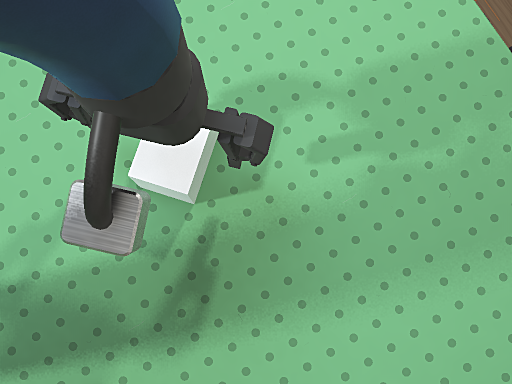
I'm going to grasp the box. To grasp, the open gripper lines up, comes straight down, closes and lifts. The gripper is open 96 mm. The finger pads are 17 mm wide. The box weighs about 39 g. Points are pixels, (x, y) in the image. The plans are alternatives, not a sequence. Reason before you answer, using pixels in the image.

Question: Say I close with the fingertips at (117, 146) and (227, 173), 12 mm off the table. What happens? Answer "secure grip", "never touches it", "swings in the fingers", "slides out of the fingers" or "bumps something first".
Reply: Way in: clear.
The fingers overlap it by 37 mm from their tips.
Width at the pads: 49 mm
Once gripped, the pads press on it head-on.
Weight: about 39 g
Center of mass: (175, 153), 4 mm horizontally from the middle of where it's gripped
The pads can hold that.
Answer: secure grip

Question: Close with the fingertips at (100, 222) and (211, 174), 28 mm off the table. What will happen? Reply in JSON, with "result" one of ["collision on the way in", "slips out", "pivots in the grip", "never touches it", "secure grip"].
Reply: Way in: clear.
The fingers overlap it by 21 mm from their tips.
They meet a corner or a slope.
That's too steep for friction to hold.
Answer: {"result": "slips out"}

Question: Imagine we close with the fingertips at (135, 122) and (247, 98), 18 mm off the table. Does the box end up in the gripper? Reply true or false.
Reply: Way in: clear.
The fingers overlap it by 31 mm from their tips.
They meet a corner or a slope.
That's too steep for friction to hold.
Answer: false

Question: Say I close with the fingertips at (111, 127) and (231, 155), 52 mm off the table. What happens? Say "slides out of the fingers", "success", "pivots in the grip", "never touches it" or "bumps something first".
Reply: Way in: clear.
Between the pads: nothing. They close 3 mm short of it.
Answer: never touches it

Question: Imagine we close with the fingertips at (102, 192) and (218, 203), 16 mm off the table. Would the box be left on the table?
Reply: Way in: clear.
The fingers overlap it by 33 mm from their tips.
They only catch its edge, so the first finger pushes it aside.
Answer: Yes
